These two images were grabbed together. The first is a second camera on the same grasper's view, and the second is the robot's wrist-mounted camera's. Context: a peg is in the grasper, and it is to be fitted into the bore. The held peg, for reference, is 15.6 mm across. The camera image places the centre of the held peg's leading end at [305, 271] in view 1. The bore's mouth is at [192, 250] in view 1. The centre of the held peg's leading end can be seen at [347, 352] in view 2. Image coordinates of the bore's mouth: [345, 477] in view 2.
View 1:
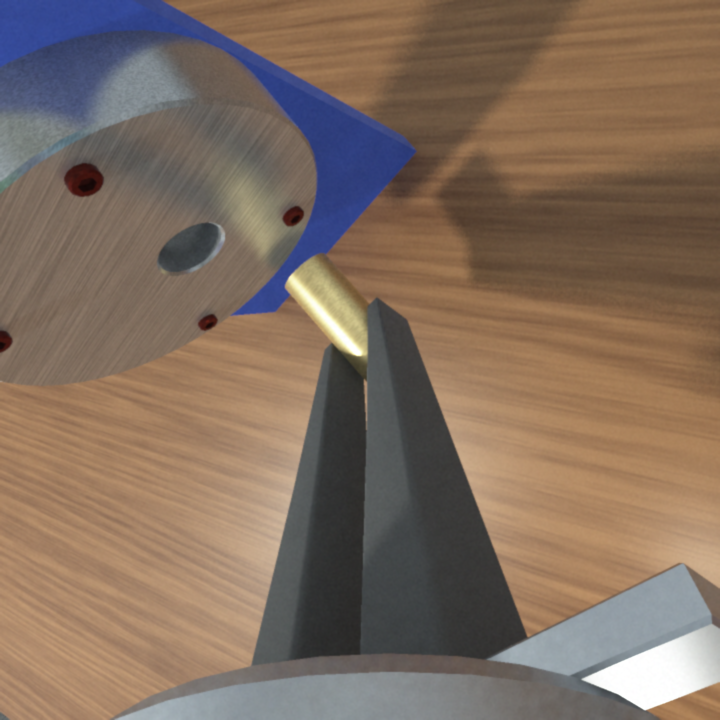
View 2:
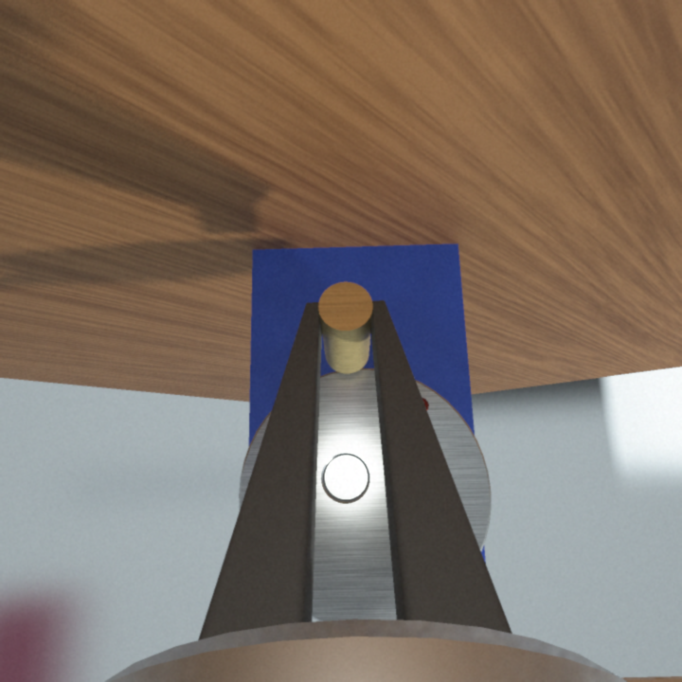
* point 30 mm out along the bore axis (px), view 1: [265, 352]
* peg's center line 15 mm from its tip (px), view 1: [338, 309]
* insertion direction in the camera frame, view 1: [-0.59, -0.78, 0.21]
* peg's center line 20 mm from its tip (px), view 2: [346, 330]
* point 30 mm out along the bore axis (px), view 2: [344, 479]
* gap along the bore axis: 4.2 mm
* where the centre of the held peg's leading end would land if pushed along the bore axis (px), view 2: [347, 355]
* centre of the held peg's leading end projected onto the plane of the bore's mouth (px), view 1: [297, 260]
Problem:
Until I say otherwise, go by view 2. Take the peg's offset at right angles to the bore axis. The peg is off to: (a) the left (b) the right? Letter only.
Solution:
b
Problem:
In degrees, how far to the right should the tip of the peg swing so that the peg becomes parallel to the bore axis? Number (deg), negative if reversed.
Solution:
0
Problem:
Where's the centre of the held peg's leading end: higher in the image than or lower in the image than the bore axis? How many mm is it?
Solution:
43.2 mm higher
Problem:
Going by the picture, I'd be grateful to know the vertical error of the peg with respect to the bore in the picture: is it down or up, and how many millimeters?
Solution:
Up, 43.2 mm
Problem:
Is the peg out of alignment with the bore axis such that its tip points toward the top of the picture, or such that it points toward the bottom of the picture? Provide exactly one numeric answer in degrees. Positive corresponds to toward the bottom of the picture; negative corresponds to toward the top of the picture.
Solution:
8
